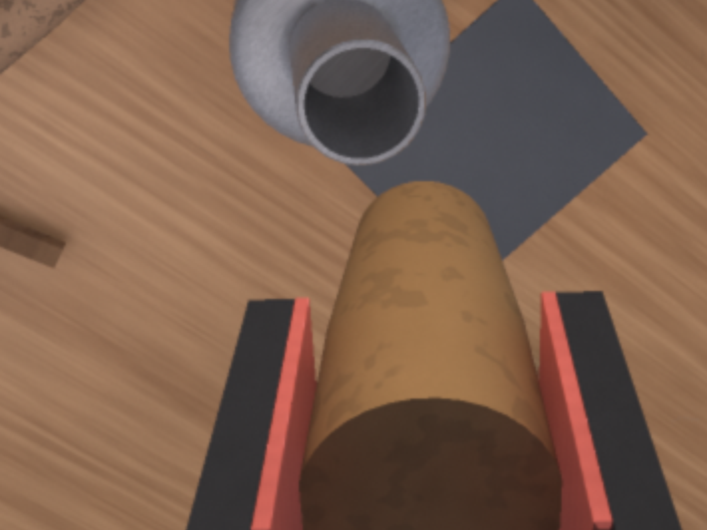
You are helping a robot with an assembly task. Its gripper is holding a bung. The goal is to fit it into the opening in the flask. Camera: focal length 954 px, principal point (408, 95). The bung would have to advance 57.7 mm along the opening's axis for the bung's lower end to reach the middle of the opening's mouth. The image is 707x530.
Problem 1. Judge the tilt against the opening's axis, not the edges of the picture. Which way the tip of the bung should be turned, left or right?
It should be turned to the left.
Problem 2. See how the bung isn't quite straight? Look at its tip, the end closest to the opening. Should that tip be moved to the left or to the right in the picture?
Left
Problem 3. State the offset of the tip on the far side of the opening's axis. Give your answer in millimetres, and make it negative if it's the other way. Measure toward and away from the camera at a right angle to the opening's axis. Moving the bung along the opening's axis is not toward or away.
-0.4
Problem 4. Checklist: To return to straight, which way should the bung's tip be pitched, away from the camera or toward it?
The tip should be pitched 3° away from the camera.
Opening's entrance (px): (362, 104)
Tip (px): (423, 241)
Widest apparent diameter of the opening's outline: 115 px
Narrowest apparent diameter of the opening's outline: 109 px
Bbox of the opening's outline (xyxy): [304, 48, 418, 158]
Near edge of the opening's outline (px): (342, 51)
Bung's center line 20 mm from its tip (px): (426, 352)
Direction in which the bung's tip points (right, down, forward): [0.00, -0.37, 0.93]
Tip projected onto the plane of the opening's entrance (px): (369, 99)
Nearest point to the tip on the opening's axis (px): (412, 249)
